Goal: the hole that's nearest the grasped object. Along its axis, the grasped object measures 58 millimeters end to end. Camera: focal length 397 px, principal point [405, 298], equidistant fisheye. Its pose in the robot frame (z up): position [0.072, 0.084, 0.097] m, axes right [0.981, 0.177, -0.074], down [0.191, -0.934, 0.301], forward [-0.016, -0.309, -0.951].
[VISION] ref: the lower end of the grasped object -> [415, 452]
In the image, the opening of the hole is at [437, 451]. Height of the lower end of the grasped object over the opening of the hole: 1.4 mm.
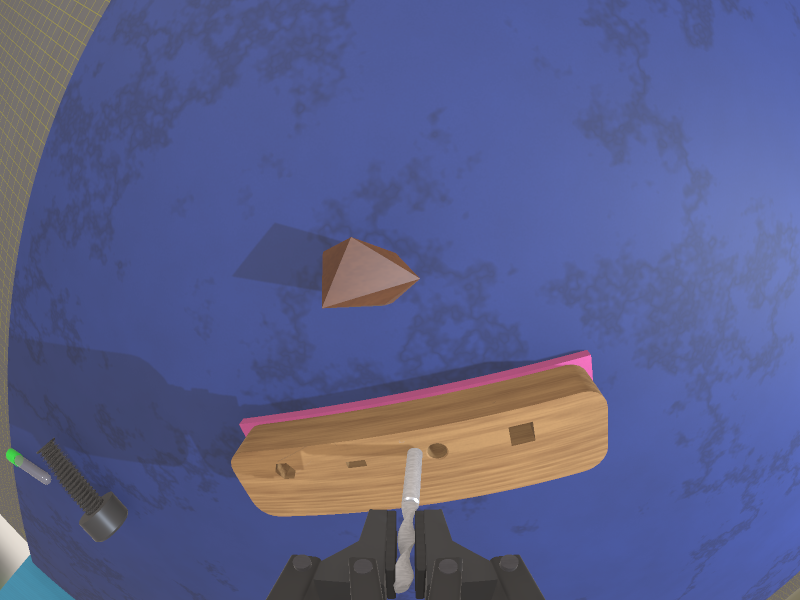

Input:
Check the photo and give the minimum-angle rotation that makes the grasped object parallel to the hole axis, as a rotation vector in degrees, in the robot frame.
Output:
[0, 0, 0]
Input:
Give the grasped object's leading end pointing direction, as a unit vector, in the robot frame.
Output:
[0.00, 0.00, -1.00]
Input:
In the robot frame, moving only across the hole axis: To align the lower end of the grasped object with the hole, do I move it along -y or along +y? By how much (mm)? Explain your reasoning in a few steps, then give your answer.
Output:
Move right ≈ 8.1 mm, along [0.99, 0.17, 0.00]
Move to the far side ≈ 0.4 mm, along [0.17, -0.99, 0.00]
y: 8.1 × 0.17 + 0.4 × -0.99 = 1.0 mm
Answer: +y, 1.0 mm
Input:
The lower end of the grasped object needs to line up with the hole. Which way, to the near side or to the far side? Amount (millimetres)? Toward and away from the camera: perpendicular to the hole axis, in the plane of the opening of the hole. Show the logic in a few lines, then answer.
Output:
Leading end at [415, 452], hole at [437, 451]
Gap along the axis ≈ 1.4 mm
Pushed straight in, it lands at [415, 450]
Its miss has a component of 0.8 px to the near side
Scale that way ≈ 2.05 px/mm
Offset = 0.8 / 2.05 = 0.4 mm
Answer: Far side, 0.4 mm
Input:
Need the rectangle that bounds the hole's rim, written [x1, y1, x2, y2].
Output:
[427, 444, 447, 459]
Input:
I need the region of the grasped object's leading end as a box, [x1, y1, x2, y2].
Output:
[409, 448, 420, 457]
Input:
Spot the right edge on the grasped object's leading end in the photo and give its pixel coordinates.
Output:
[421, 452]
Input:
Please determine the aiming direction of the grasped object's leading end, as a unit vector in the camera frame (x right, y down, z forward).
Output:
[0.07, -0.30, 0.95]
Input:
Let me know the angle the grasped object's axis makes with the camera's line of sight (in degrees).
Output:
40°
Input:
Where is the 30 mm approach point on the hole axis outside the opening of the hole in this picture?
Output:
[436, 511]
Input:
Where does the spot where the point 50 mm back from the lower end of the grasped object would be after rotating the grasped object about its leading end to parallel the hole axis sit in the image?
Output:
[404, 564]
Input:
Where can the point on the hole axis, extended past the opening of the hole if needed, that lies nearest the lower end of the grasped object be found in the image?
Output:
[437, 454]
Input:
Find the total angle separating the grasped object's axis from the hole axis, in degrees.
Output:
0°
